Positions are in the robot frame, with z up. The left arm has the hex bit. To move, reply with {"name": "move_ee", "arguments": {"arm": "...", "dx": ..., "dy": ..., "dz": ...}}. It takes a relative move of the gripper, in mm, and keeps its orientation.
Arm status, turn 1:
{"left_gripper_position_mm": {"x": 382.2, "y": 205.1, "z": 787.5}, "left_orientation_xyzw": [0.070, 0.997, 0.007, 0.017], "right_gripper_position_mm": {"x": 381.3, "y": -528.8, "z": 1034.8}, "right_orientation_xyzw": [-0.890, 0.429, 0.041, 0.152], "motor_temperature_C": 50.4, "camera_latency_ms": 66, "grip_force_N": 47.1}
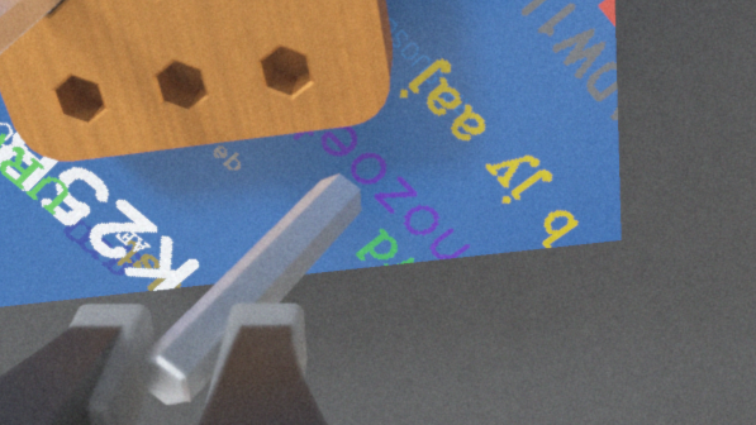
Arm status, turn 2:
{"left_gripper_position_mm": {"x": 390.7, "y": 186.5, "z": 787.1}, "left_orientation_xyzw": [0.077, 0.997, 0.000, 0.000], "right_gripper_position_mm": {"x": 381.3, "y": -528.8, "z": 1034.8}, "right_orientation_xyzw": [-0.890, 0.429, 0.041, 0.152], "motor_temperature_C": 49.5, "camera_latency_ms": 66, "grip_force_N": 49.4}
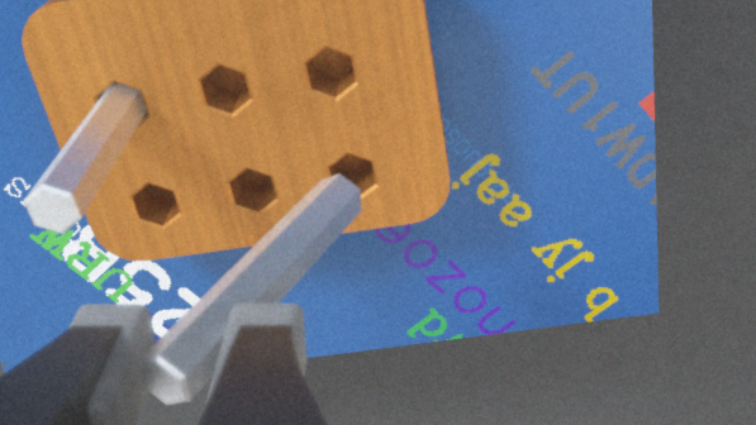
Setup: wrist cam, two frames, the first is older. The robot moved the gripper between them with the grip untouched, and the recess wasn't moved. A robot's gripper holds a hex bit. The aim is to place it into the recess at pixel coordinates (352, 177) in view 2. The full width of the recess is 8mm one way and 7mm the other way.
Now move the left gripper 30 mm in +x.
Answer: {"name": "move_ee", "arguments": {"arm": "left", "dx": 30.0, "dy": 0.0, "dz": 0.0}}
